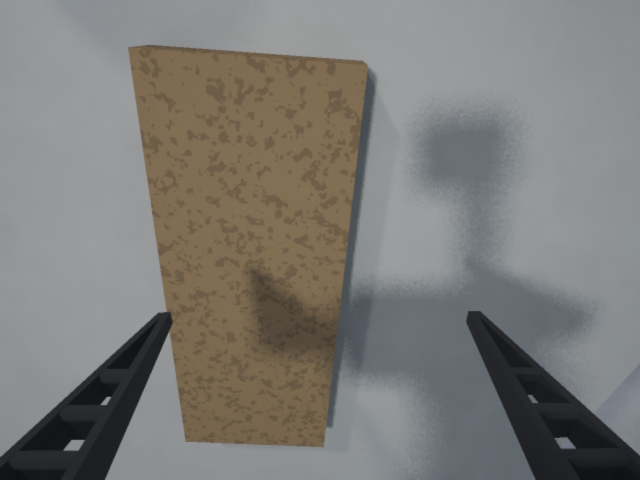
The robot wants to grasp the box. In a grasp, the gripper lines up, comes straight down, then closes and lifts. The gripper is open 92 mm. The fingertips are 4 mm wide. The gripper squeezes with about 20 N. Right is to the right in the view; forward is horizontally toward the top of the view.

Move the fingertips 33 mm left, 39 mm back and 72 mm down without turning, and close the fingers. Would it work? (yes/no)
yes

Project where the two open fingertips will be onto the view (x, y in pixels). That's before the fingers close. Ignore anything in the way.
[166, 287] and [344, 286]

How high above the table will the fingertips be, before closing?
7 mm
